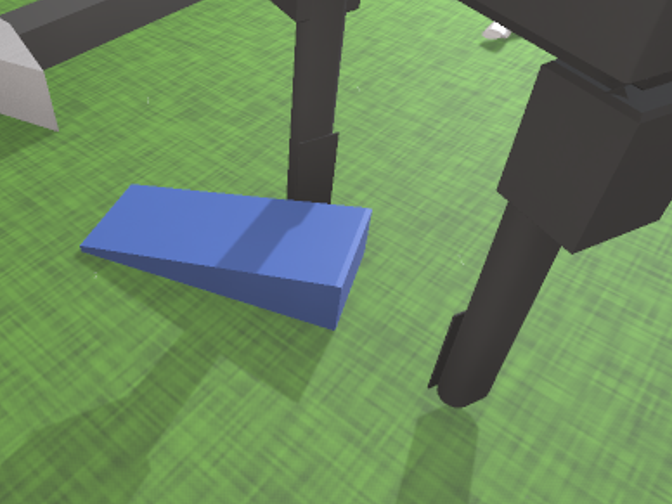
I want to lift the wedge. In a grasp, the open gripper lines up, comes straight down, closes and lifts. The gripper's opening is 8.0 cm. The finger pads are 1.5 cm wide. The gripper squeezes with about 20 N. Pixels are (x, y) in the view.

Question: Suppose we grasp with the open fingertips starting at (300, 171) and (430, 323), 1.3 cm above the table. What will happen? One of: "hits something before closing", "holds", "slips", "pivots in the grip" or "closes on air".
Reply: slips
